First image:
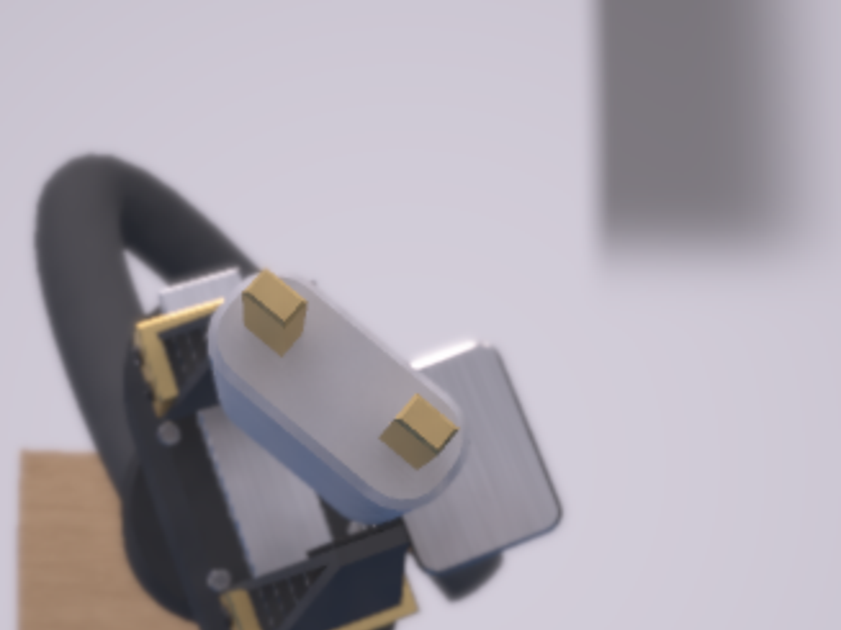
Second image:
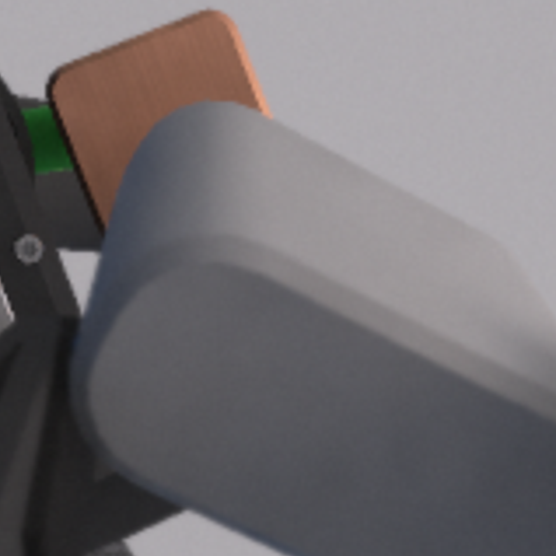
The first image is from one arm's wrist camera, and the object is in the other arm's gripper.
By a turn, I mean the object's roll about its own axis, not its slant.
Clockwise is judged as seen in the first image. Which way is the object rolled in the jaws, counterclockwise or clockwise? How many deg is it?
Counterclockwise, 31°
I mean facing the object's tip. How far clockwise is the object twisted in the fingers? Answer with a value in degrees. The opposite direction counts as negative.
-31
